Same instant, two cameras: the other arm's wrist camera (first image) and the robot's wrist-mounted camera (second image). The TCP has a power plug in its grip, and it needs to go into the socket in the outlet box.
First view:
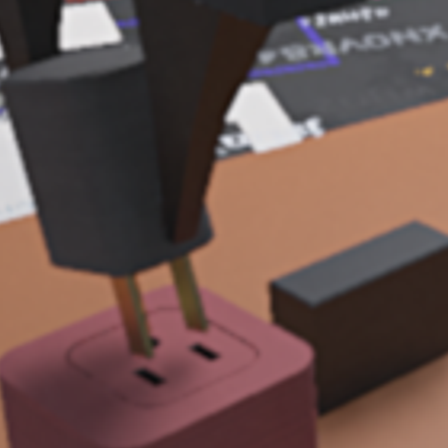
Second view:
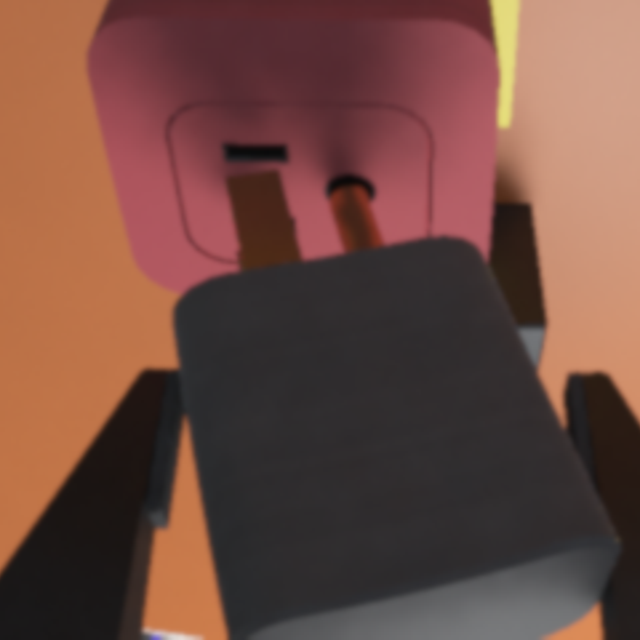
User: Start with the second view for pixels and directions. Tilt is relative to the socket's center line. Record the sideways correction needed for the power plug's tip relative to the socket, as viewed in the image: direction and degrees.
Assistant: Right, 15°
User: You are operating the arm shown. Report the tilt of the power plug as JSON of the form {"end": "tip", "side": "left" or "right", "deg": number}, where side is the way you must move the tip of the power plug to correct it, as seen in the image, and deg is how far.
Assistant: {"end": "tip", "side": "right", "deg": 15}
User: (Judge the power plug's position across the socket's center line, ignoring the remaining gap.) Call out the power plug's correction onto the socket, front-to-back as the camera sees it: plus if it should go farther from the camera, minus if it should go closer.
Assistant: +0.8 mm
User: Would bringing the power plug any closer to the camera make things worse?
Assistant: Yes
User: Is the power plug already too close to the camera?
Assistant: Yes
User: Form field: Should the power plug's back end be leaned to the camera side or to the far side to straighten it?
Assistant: The back end should be leaned 3° to the far side.
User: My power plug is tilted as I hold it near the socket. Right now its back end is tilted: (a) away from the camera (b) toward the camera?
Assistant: b
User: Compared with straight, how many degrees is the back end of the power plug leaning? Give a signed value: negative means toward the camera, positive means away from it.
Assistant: -3°
